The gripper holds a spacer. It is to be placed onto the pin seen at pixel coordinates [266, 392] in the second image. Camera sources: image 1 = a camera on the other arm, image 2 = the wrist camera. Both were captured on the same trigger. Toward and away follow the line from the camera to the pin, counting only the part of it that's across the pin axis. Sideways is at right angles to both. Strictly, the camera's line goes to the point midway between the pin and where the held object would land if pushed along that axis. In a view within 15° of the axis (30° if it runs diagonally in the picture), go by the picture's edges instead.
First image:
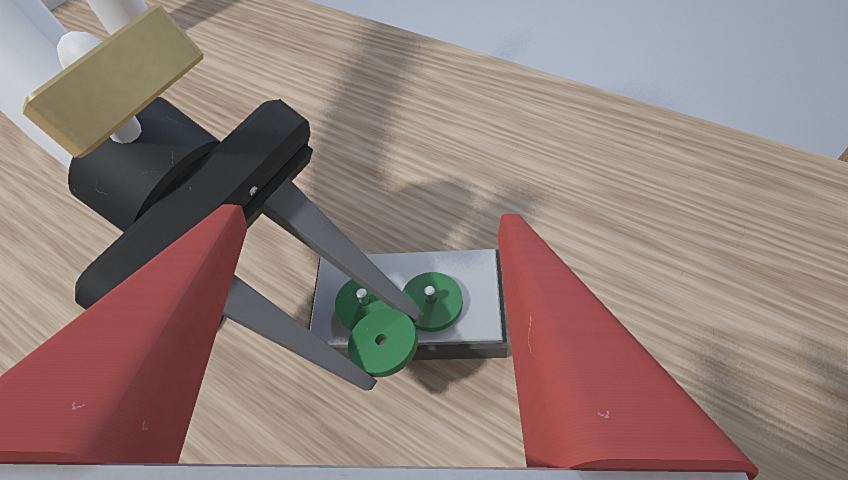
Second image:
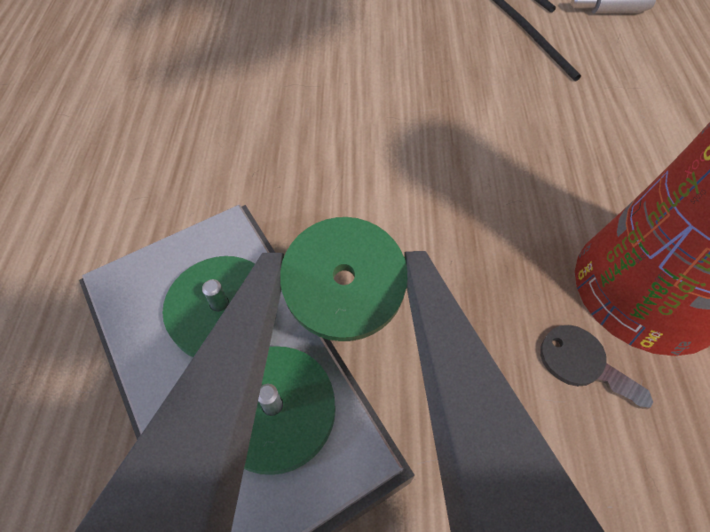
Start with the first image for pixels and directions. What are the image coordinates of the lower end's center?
(384, 344)

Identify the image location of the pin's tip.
(361, 292)

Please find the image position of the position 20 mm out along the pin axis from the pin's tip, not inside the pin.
(354, 275)

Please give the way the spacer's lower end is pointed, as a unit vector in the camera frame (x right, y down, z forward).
[0.27, 0.62, 0.74]

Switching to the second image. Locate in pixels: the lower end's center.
(344, 280)

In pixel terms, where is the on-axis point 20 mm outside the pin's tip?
(254, 368)

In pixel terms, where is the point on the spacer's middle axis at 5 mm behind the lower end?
(343, 275)

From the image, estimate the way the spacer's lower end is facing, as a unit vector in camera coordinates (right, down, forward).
[0.00, 0.35, 0.94]

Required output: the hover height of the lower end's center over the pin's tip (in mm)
5.6 mm

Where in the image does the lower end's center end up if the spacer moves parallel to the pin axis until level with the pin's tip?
(344, 289)

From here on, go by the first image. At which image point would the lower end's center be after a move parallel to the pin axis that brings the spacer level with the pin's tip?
(386, 348)

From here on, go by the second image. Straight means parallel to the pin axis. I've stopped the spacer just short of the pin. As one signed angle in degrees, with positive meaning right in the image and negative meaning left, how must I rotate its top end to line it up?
2°

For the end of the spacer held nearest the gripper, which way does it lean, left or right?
left

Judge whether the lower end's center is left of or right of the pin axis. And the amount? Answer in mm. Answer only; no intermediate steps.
Right, 29.4 mm

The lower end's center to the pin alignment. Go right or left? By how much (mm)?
Left, 29.4 mm

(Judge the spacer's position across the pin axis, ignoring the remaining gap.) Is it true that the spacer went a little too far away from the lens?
Yes

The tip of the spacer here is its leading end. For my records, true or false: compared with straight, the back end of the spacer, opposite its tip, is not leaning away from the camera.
True

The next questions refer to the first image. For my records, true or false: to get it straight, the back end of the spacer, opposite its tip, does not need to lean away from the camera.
True

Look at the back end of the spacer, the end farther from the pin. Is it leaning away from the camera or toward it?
Away

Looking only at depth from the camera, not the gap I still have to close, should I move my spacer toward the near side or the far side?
Toward the far side.

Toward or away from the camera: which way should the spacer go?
Away from the camera
